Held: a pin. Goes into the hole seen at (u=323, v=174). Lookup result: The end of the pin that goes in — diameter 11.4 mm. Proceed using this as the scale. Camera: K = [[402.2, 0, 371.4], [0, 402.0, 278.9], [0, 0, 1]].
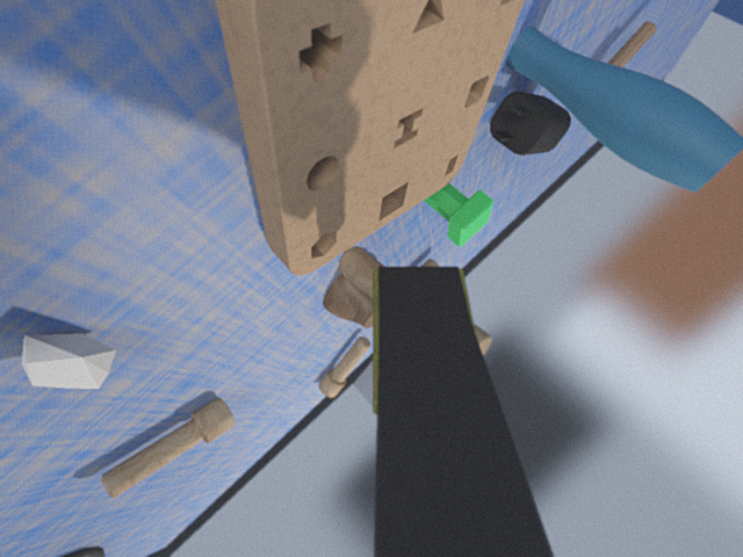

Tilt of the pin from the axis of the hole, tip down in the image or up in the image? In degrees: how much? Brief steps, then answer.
Tip at (348, 258)
10 mm back along its center line: (367, 273)
If it were straight, that would be at (366, 276)
The difference has a component of 2.9 px up in the image
At about 2.87 px/mm, that's 2.9 / 2.87 = 1.0 mm
Its tail end leans asin(1.0 / 10) = 6° that way, so its tip points down in the image
Answer: 6° down
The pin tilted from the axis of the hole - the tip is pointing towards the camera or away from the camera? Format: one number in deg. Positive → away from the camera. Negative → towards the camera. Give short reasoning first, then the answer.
If it were straight, the pin would be seen about 66° from end-on
It's seen about 57° from end-on
Its tail end leans 66 - 57 = 9° towards the camera, so its tip points away from the camera
Answer: +9
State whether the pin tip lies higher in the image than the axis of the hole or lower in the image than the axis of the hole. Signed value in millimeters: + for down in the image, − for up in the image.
+13.4
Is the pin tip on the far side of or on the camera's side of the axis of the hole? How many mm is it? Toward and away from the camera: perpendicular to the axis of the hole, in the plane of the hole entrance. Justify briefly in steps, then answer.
Tip at (348, 258), hole at (323, 174)
Gap along the axis ≈ 8.5 mm
Pushed straight in, it lands at (333, 242)
Its miss has a component of 54.4 px away from the camera
Scale that way ≈ 1.6 px/mm
Offset = 54.4 / 1.6 = 34.0 mm
Answer: 34.0 mm to the far side
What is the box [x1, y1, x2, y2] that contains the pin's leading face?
[338, 247, 357, 268]
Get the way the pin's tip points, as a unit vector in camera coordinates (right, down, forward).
[-0.68, -0.55, 0.48]
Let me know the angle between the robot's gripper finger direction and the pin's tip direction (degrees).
43
